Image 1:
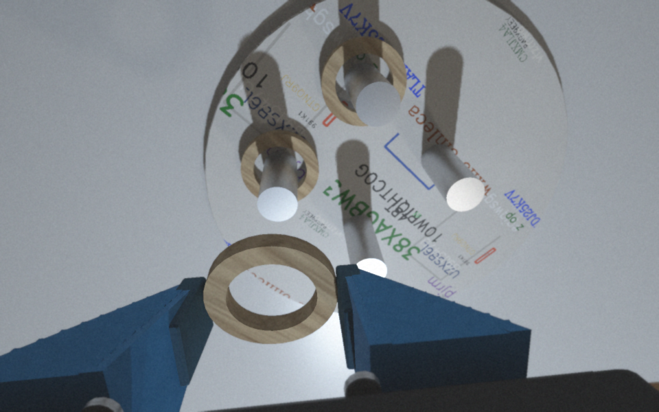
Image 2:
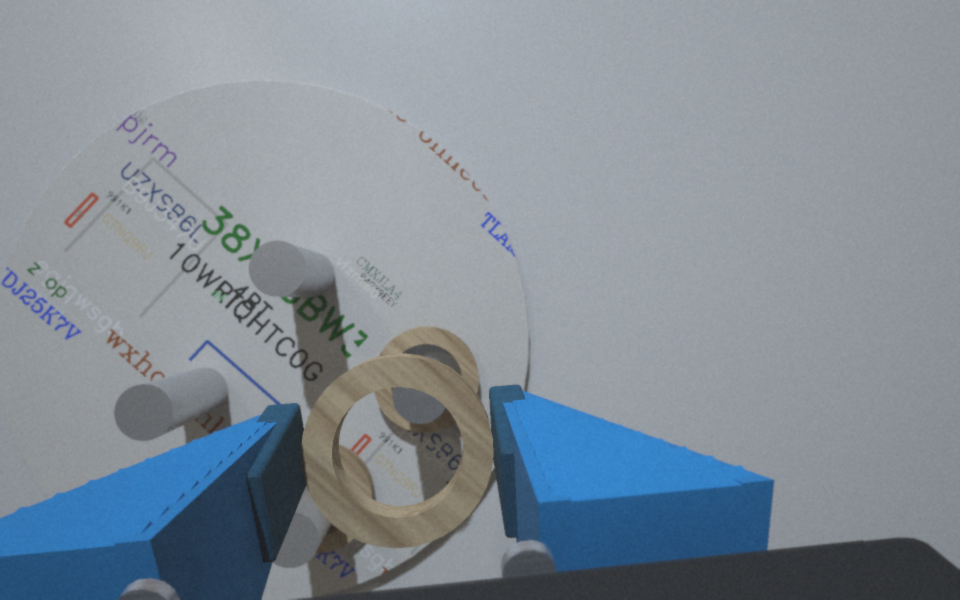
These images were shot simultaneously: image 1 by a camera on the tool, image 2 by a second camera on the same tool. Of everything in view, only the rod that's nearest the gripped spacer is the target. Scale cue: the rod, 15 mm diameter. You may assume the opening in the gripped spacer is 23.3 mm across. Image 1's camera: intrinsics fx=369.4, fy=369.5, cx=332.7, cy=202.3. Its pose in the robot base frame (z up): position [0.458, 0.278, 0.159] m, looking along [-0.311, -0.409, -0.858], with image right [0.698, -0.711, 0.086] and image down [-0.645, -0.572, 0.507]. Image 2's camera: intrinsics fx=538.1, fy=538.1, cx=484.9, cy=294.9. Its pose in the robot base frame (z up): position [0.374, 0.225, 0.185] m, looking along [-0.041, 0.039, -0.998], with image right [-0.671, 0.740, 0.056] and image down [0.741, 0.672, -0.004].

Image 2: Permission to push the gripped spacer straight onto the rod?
Yes. It's lined up and straight, so push it straight on.
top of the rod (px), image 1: (277, 204)
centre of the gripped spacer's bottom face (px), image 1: (273, 284)
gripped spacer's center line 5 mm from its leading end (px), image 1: (272, 298)
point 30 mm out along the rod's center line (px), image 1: (273, 255)
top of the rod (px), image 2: (420, 396)
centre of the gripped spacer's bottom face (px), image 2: (401, 444)
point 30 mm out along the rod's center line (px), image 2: (411, 421)
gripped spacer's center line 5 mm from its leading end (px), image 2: (398, 451)
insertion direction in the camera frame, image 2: [-0.06, 0.00, 1.00]
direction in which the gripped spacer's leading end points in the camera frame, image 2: [-0.05, 0.00, 1.00]
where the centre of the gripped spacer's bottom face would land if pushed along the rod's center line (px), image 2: (417, 399)
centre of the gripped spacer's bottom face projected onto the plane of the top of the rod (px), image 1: (279, 202)
